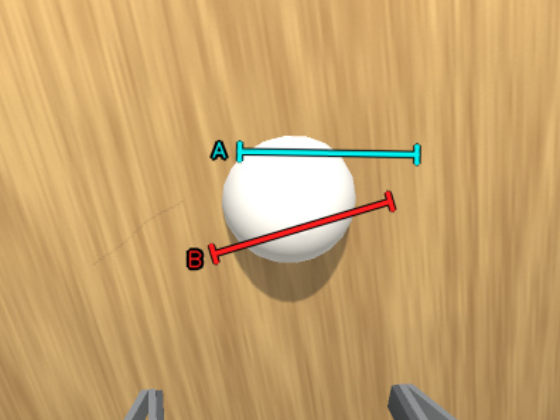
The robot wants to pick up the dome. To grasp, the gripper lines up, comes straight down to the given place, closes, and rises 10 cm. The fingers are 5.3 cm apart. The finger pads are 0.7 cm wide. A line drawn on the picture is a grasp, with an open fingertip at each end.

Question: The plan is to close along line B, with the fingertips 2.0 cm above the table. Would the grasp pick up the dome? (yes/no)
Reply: no
